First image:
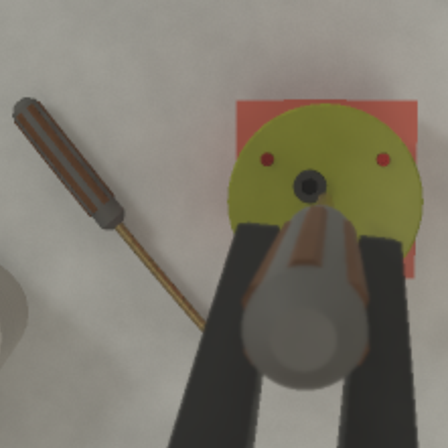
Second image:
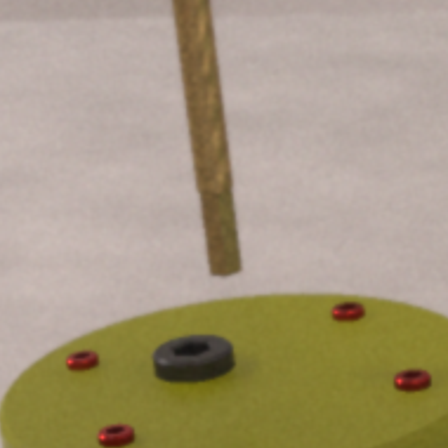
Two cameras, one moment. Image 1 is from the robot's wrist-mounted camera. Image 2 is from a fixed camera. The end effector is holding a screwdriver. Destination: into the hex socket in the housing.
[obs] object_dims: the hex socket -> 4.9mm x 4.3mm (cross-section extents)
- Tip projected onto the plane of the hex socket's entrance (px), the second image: (235, 347)
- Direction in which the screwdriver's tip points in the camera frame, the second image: [0.15, 0.94, 0.30]
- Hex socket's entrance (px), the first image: (309, 186)
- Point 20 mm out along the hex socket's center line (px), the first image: (307, 194)
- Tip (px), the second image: (225, 272)
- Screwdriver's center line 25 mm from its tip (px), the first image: (324, 209)
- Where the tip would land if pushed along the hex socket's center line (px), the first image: (325, 195)
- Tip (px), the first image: (325, 199)
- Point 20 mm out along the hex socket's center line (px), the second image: (171, 185)

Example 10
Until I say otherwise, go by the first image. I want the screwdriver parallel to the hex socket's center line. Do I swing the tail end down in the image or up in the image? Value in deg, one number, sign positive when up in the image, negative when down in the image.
-1

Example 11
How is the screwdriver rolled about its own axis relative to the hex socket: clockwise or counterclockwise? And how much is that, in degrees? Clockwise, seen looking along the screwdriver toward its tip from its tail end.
Can't tell exactly from this view: somewhere between 10° clockwise and 22° counterclockwise. I'd look again from closer, or from another side.

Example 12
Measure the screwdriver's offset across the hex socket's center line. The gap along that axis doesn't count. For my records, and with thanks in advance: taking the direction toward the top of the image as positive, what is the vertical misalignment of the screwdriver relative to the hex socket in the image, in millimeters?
-2.5 mm

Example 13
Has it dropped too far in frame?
Yes
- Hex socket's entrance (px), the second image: (192, 347)
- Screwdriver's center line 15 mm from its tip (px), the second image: (209, 145)

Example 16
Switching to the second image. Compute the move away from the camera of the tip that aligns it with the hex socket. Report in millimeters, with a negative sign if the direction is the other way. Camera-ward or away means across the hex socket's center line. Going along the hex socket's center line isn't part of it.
+1.7

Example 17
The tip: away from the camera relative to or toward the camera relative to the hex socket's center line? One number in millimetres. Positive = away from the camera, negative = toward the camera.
-1.7
